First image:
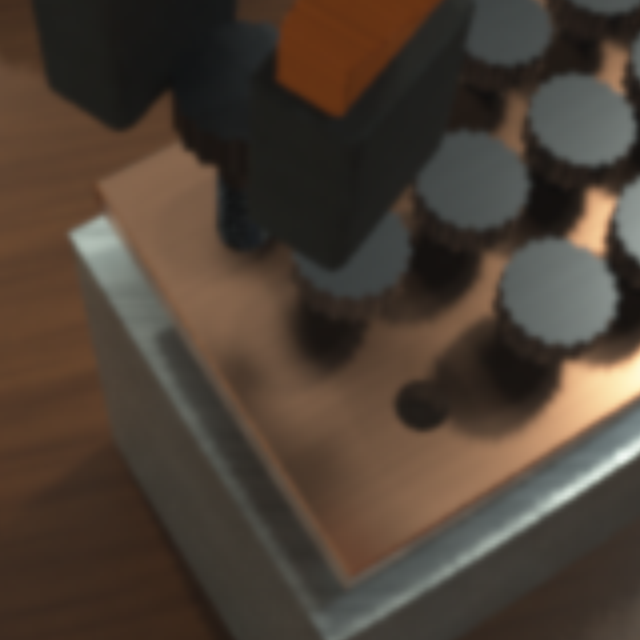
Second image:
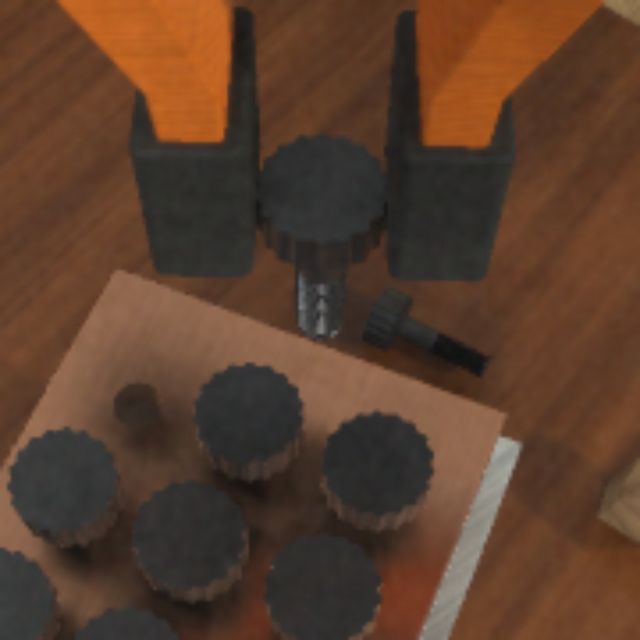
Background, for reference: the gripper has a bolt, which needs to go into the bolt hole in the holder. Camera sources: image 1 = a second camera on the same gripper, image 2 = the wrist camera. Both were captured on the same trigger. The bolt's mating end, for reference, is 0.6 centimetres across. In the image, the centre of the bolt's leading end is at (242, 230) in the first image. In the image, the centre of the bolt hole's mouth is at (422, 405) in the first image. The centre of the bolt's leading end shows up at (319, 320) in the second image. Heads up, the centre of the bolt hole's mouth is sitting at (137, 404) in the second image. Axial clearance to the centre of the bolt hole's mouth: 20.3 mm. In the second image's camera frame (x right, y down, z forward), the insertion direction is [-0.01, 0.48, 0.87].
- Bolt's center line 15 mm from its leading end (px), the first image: (244, 158)
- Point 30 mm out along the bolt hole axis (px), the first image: (460, 295)
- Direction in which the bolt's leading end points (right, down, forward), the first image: [-0.01, 0.48, 0.87]
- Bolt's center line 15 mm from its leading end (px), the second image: (321, 256)
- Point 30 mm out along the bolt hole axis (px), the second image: (105, 298)
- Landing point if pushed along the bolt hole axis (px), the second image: (318, 389)
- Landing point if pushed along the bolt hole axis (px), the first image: (240, 309)
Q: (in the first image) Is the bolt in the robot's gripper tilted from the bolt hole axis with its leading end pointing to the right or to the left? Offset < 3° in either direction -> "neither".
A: neither
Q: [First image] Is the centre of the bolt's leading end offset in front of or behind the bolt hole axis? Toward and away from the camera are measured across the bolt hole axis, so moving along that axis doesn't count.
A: Behind
